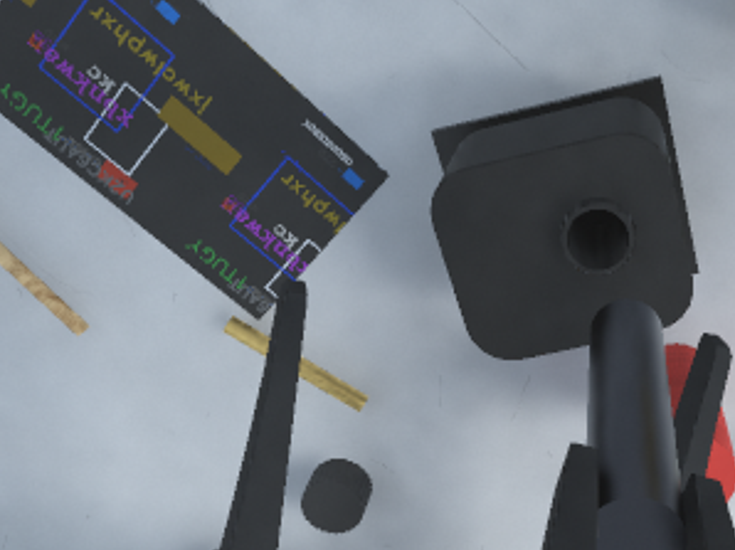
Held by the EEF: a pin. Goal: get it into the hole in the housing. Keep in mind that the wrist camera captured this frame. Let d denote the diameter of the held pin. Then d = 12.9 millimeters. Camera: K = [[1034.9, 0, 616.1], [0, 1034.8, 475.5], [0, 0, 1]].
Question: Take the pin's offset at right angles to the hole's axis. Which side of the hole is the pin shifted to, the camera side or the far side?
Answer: The far side, 3.5 mm.
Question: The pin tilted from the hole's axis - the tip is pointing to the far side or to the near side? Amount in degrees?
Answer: 0°
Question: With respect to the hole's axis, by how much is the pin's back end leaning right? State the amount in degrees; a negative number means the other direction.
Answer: 0
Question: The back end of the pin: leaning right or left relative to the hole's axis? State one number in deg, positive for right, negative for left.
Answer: 0
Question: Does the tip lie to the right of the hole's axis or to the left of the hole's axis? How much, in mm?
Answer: Right, 5.3 mm
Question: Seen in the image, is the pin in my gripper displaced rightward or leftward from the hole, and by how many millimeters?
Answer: Rightward, 5.3 mm
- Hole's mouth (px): (598, 240)
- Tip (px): (626, 333)
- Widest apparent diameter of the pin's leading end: 72 px
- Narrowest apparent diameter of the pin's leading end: 67 px
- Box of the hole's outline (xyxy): [566, 209, 629, 269]
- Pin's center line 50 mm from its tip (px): (632, 477)
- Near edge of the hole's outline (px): (597, 209)
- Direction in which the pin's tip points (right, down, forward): [-0.01, -0.51, 0.86]
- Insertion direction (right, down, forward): [-0.01, -0.51, 0.86]
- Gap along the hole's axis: 41.5 mm
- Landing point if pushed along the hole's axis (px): (623, 256)
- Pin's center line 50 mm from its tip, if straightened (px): (632, 477)
